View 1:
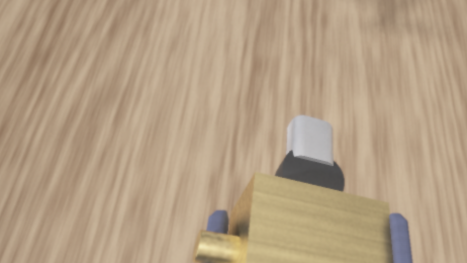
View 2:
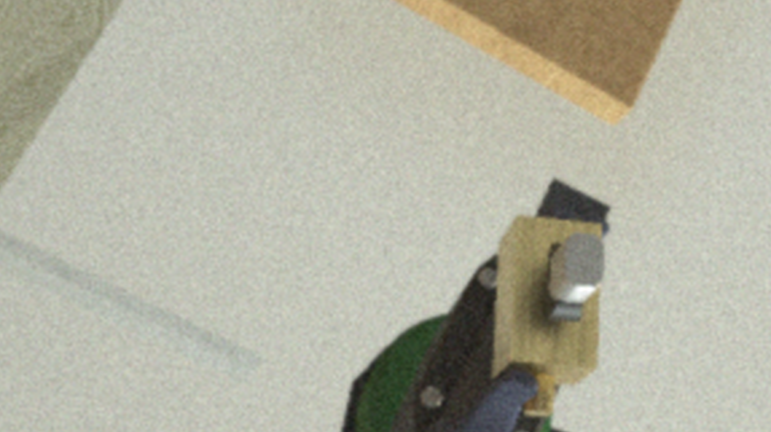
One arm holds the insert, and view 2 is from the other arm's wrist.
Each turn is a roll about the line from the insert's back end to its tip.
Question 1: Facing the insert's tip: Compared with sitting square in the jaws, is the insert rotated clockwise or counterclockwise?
counterclockwise
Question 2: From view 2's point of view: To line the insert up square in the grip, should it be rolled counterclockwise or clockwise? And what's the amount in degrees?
22° clockwise
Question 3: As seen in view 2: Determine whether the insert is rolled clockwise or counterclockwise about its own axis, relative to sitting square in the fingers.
counterclockwise
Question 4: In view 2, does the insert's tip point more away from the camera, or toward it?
toward
